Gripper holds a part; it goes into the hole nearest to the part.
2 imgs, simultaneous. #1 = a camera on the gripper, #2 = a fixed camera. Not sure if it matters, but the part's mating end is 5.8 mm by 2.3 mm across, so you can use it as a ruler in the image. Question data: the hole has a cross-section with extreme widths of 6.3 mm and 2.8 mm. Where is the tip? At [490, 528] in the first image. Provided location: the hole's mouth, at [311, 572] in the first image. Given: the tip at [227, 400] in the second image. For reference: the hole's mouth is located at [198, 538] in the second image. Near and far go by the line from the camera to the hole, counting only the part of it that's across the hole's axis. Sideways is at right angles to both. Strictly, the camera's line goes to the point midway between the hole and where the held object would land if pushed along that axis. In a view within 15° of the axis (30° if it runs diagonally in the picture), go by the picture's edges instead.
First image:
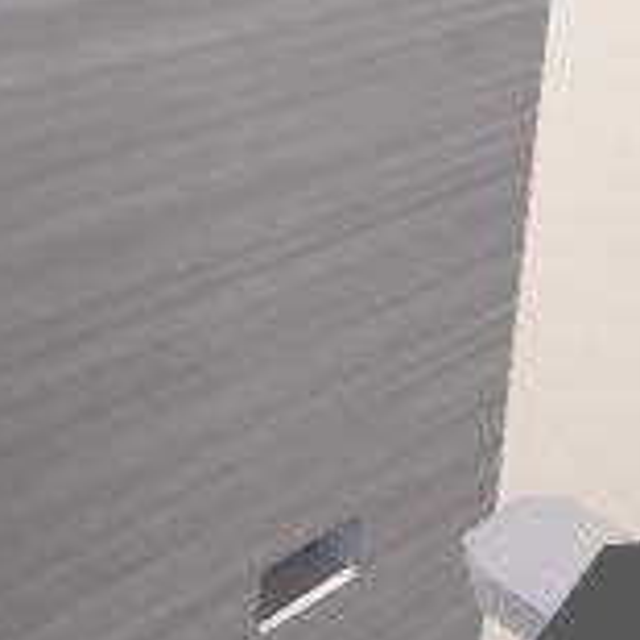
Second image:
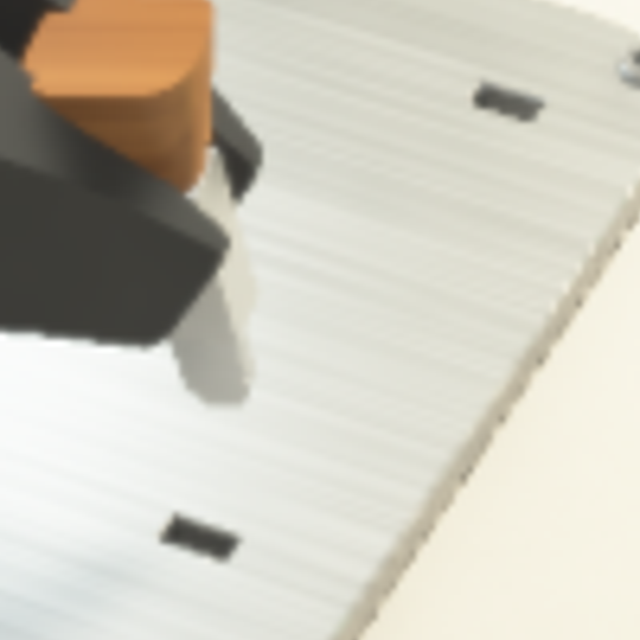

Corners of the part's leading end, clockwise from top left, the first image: [462, 536], [515, 497], [517, 520], [464, 560]
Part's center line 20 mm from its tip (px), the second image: [169, 211]
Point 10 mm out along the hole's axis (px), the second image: [187, 454]
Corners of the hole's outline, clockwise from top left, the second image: [173, 515], [239, 538], [223, 561], [157, 538]
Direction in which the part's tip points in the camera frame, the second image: [0.19, 0.65, 0.74]
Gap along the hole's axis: 10.3 mm
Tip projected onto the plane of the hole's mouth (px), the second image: [238, 487]
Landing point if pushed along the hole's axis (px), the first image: [326, 450]
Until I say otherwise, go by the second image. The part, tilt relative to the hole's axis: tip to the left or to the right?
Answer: Right
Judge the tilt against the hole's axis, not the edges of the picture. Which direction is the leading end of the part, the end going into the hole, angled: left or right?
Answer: right
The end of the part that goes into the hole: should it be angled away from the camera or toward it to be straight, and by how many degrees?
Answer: Away from the camera, 5°
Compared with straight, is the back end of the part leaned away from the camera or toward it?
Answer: Away from the camera
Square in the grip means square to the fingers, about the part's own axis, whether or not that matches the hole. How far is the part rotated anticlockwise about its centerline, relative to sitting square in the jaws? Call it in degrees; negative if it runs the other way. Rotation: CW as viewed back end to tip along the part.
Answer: 0
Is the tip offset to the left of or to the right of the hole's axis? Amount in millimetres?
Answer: 3.8 mm right
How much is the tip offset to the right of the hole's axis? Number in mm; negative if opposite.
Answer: 3.8
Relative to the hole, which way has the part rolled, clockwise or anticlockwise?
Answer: Anticlockwise
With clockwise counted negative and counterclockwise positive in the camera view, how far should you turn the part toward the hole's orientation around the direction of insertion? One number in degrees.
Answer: -13°
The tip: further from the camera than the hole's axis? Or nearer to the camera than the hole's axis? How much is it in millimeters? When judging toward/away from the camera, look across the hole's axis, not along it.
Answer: 5.1 mm further
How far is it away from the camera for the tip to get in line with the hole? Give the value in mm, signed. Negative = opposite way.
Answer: -5.1
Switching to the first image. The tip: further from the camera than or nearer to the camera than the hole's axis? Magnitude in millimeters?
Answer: 3.7 mm nearer
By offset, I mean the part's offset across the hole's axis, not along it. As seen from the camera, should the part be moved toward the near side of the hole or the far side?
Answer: far
